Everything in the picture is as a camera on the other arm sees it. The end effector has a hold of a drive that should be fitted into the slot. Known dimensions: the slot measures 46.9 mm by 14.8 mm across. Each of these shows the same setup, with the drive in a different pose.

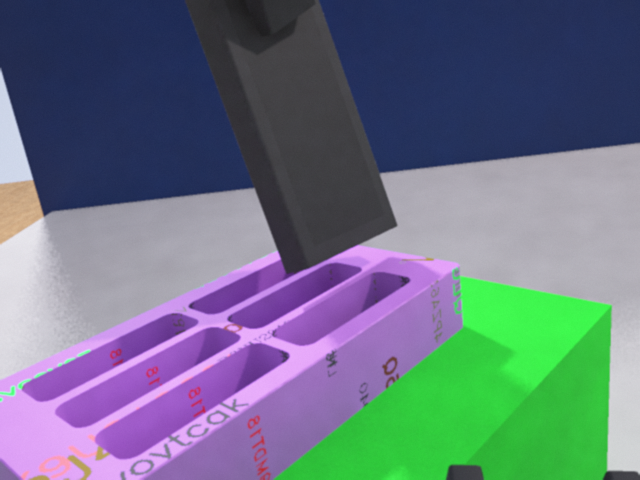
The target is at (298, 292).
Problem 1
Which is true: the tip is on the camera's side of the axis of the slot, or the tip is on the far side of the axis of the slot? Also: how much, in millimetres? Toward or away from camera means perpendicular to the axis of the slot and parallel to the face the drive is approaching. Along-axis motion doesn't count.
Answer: 7 mm to the far side

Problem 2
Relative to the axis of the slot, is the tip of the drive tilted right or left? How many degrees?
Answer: 12 deg right

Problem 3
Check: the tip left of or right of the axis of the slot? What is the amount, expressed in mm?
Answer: 16 mm right

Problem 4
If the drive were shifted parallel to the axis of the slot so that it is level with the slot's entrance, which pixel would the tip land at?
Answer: (348, 276)

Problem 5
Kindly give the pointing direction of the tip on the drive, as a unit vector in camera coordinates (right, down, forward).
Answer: [0.34, 0.94, 0.08]

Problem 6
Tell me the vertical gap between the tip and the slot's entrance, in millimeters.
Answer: 9

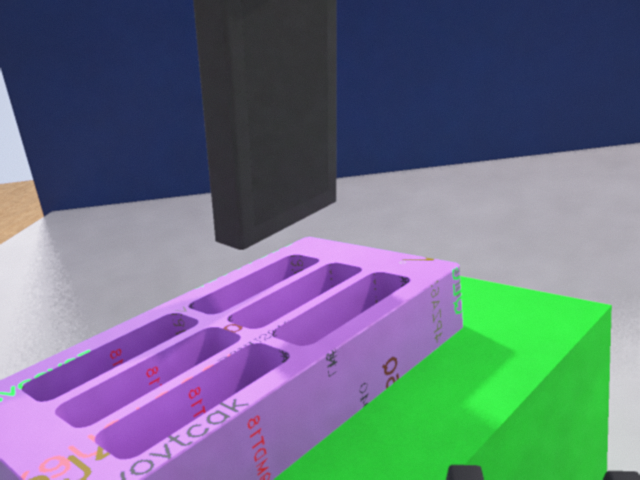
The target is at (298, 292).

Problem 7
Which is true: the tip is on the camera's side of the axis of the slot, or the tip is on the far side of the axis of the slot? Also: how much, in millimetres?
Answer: 0 mm

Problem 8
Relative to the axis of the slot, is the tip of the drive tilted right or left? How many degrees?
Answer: 6 deg left

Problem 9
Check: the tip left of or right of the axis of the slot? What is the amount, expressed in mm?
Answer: 2 mm left

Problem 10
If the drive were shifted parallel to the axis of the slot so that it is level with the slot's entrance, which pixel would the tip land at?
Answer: (291, 293)

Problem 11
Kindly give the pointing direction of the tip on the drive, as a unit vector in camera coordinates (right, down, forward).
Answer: [0.01, 0.90, 0.43]

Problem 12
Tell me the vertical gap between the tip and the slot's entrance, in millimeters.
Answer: 23

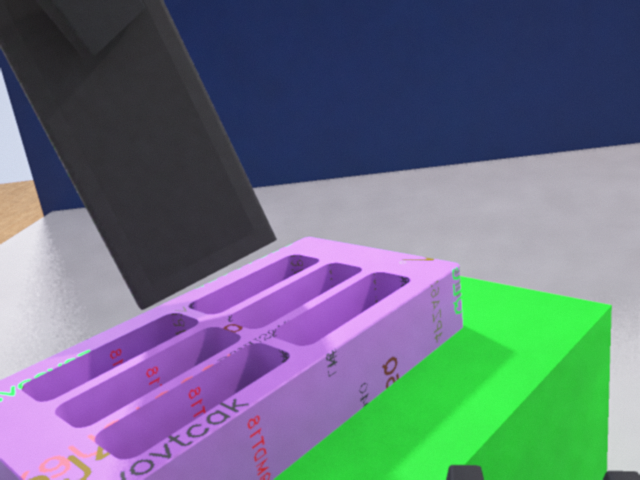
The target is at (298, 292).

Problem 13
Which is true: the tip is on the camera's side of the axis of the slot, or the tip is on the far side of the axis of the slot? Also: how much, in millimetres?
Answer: 1 mm to the camera's side

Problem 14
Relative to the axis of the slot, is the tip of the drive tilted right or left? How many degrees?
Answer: 15 deg right

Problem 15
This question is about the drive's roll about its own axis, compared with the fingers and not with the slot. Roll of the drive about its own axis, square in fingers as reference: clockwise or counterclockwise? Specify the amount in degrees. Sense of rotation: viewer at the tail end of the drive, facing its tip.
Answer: 20 deg clockwise

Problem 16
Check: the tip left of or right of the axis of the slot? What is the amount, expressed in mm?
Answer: 24 mm left

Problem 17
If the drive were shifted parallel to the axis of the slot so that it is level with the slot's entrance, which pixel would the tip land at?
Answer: (216, 309)

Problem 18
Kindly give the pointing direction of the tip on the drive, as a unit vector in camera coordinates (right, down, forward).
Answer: [0.42, 0.89, 0.18]

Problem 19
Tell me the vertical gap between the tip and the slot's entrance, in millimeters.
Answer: 11

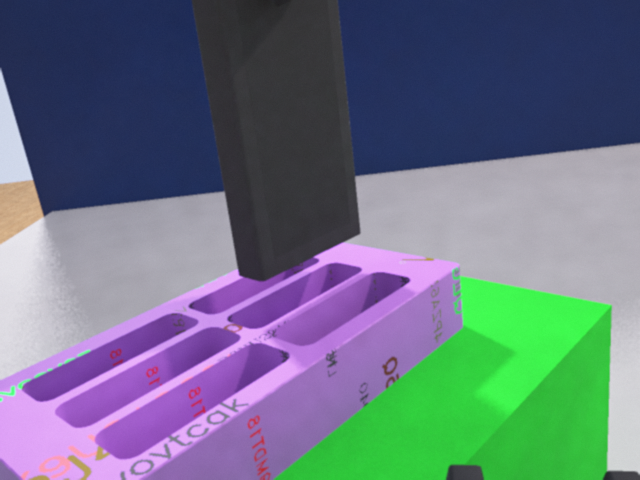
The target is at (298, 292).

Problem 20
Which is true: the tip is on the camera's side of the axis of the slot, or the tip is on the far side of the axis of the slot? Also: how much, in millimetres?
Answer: 1 mm to the far side

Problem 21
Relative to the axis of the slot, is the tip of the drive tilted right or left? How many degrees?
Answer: 1 deg left

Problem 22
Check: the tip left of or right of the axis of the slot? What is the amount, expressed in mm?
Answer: 3 mm right

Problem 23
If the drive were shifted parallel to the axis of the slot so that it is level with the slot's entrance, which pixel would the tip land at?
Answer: (308, 289)

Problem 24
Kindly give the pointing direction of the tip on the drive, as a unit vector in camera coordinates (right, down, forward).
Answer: [0.12, 0.94, 0.33]

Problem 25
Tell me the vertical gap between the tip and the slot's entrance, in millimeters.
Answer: 12

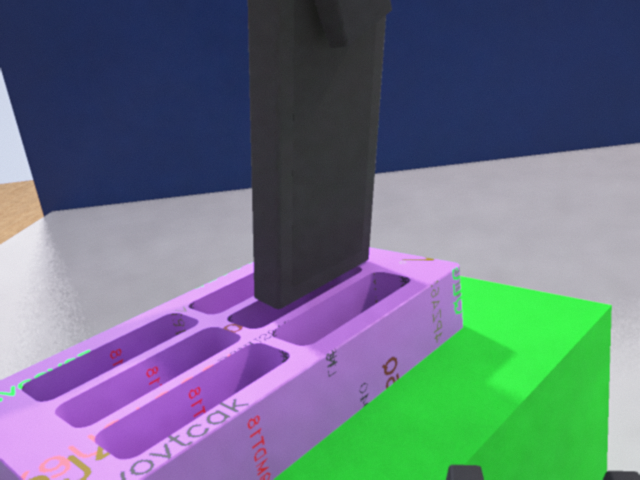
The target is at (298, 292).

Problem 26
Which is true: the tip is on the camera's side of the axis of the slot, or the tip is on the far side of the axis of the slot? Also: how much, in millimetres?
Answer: 5 mm to the far side

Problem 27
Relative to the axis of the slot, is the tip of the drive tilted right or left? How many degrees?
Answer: 8 deg left

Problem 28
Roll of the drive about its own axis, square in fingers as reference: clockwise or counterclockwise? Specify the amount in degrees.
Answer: 0 deg

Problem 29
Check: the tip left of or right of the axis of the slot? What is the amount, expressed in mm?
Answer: 6 mm right

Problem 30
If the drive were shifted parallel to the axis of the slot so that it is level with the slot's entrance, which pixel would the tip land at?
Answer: (315, 283)

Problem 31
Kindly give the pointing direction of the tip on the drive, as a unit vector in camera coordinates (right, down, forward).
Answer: [-0.03, 0.90, 0.44]

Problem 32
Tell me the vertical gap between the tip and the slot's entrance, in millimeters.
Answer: 2

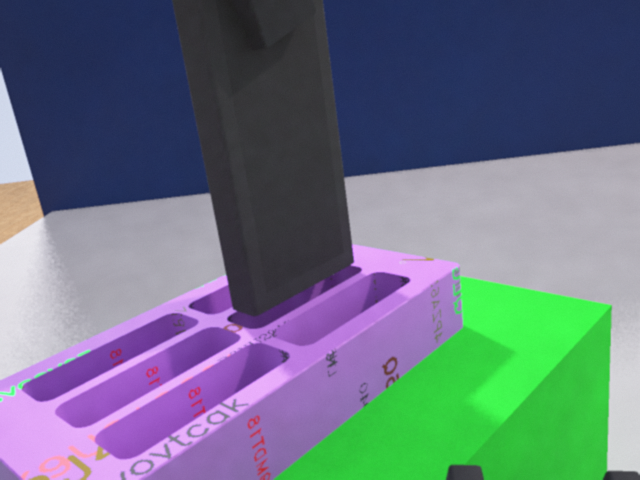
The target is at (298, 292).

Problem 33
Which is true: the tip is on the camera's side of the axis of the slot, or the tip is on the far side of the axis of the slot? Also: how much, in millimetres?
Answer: 0 mm

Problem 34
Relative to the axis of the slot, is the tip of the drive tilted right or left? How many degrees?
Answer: 0 deg

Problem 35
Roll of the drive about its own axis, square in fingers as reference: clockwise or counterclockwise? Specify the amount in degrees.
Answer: 0 deg

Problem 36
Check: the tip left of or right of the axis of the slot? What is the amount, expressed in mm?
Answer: 0 mm

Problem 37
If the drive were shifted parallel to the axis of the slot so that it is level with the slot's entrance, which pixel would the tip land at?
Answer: (298, 292)

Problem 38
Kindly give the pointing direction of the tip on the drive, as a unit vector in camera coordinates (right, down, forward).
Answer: [0.13, 0.93, 0.33]

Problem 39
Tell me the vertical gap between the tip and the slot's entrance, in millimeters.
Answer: 3

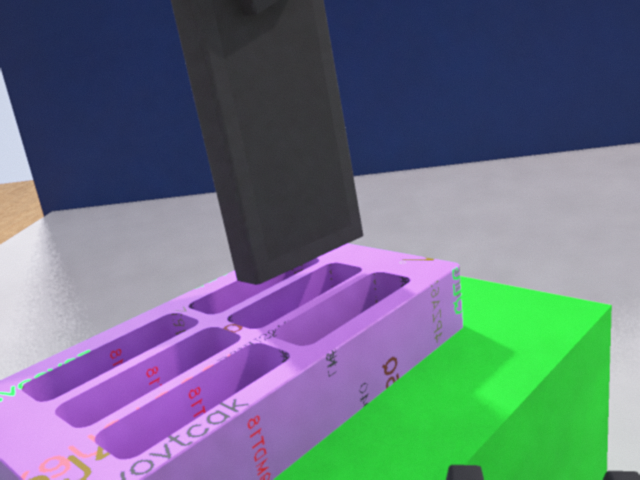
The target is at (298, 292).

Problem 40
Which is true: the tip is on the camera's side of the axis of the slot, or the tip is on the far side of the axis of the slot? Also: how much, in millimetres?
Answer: 0 mm

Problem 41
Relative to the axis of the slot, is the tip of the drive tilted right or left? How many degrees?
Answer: 3 deg right

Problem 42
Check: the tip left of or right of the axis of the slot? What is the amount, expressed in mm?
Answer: 3 mm right

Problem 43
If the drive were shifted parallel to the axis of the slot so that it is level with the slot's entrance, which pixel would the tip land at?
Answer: (308, 290)

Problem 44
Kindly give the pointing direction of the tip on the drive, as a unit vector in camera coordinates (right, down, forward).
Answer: [0.18, 0.94, 0.28]

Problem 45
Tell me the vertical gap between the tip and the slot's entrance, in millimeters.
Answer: 11

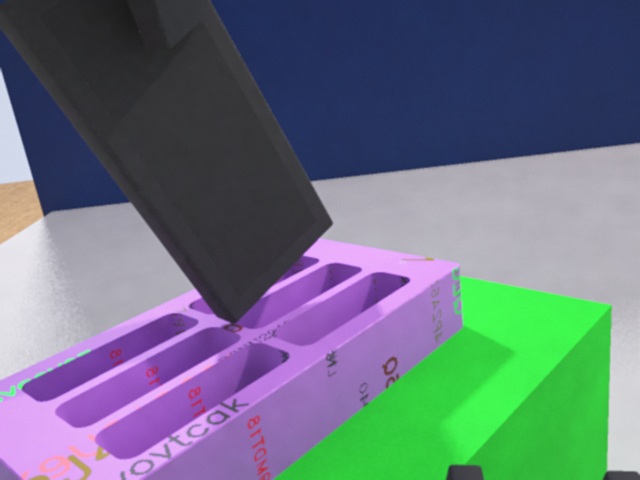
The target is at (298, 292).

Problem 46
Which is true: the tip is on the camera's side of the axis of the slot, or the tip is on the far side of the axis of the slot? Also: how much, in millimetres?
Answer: 5 mm to the camera's side

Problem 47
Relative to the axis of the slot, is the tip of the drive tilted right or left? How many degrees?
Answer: 20 deg right

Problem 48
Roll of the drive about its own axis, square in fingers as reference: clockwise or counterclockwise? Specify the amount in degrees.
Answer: 25 deg clockwise

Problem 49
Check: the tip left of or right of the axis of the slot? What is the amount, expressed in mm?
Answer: 5 mm left

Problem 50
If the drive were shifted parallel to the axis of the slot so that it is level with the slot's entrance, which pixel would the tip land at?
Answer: (282, 301)

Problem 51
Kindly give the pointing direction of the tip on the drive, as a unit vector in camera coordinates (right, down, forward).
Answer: [0.44, 0.75, 0.50]

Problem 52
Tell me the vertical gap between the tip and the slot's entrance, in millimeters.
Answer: 10
